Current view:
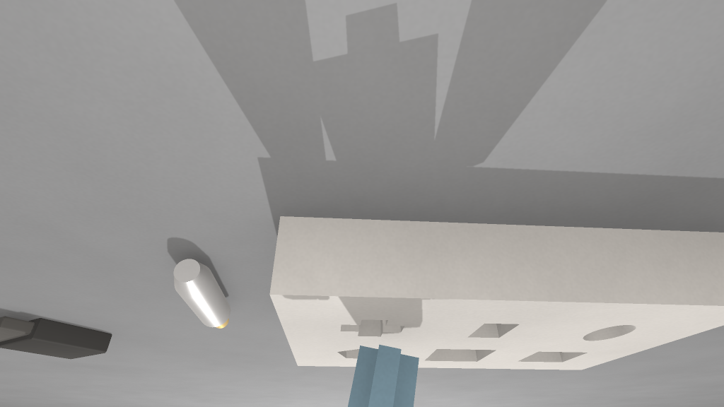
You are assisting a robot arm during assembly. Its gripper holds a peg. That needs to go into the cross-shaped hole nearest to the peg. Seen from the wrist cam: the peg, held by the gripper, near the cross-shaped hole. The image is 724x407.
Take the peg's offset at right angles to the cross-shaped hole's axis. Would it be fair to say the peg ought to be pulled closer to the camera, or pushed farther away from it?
pulled

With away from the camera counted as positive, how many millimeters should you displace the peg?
-3.7 mm

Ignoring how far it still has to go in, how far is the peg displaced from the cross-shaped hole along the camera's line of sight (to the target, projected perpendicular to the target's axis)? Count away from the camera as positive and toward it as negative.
+3.7 mm

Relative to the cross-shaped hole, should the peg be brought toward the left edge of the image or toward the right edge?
It should be brought toward the left edge.

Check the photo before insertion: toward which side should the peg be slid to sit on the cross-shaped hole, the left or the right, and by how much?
The left, 4.2 mm

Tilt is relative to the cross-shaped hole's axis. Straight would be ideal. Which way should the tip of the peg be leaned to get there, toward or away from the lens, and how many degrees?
Toward the lens, 2°

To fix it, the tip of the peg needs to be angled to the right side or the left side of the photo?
It needs to be angled to the left side.

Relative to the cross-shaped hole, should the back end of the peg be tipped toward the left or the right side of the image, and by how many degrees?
Toward the right side, 11 degrees
